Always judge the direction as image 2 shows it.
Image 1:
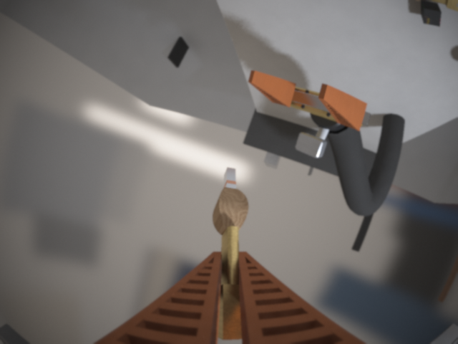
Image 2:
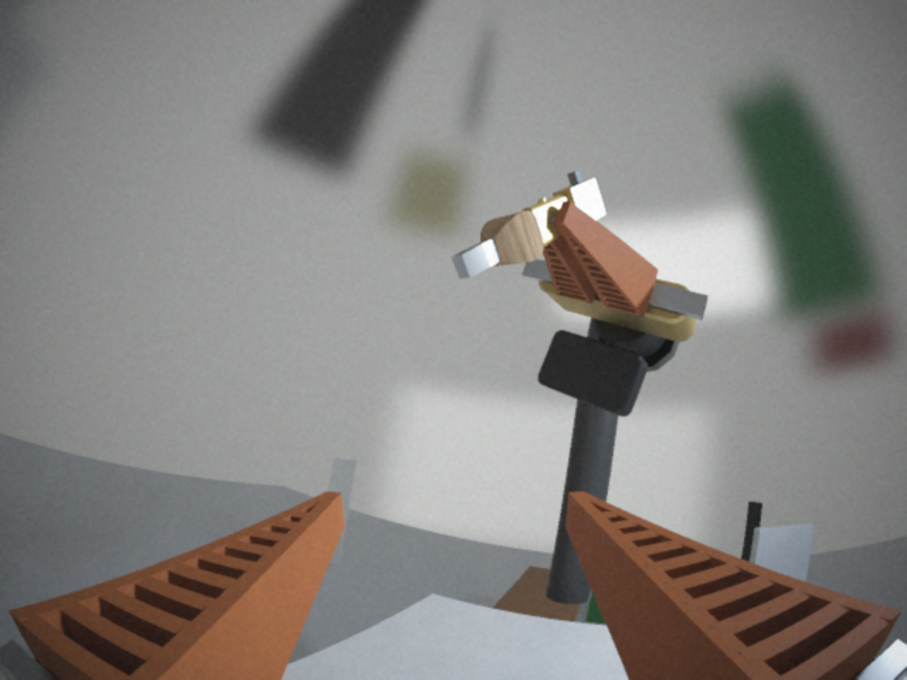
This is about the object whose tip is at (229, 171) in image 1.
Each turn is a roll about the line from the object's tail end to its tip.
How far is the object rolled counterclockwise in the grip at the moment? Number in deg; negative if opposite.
15.0
